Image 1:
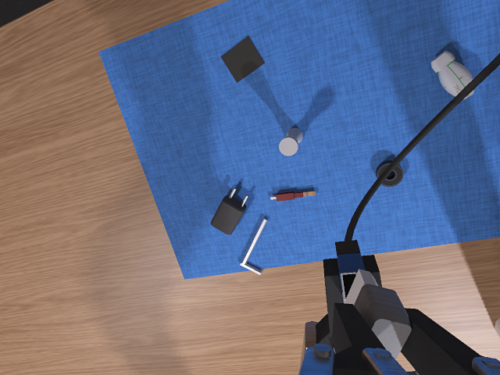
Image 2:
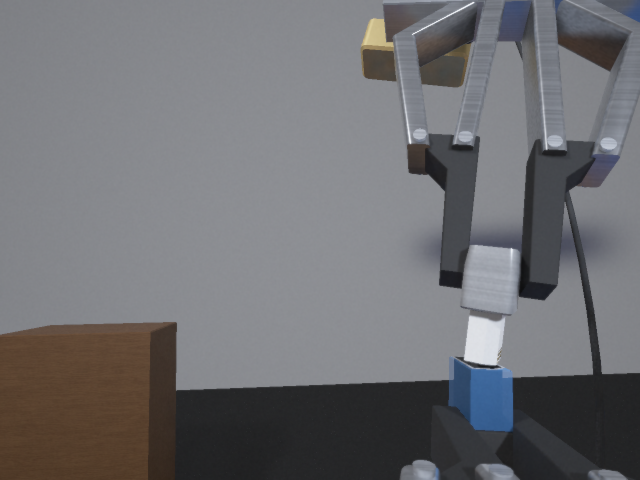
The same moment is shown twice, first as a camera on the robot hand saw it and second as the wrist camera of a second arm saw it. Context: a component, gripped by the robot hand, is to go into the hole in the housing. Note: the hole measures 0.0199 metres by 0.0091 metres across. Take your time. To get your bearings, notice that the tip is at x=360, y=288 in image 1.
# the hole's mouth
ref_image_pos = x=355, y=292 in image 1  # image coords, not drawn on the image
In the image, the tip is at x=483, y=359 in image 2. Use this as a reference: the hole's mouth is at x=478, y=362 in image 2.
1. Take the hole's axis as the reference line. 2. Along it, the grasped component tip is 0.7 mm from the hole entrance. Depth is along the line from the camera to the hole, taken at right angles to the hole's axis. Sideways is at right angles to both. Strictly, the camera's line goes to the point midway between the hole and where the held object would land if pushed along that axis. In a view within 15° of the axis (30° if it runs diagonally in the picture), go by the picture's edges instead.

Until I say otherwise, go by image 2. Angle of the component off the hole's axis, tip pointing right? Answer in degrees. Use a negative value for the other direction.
-6
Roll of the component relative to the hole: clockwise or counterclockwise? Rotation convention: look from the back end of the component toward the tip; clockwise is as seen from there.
Clockwise
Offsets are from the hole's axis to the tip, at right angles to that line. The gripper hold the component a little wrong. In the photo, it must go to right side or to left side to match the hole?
Left side
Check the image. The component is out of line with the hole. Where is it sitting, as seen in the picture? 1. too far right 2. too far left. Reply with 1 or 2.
1
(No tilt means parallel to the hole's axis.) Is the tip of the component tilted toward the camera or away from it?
away
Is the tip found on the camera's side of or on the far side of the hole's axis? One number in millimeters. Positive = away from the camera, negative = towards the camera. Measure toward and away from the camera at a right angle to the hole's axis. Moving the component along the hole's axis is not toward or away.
+3.2
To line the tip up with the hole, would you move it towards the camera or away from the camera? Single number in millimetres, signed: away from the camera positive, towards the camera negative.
-3.2
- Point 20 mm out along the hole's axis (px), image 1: x=361, y=321
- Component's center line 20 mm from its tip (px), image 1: x=372, y=319
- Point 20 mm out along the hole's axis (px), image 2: x=478, y=296
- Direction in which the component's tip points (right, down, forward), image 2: [-0.13, 0.99, -0.04]
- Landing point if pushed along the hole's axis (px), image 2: x=483, y=361
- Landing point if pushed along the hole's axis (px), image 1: x=360, y=287
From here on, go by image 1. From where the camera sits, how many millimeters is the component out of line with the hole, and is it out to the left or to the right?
2.6 mm, to the right
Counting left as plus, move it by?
2.6 mm
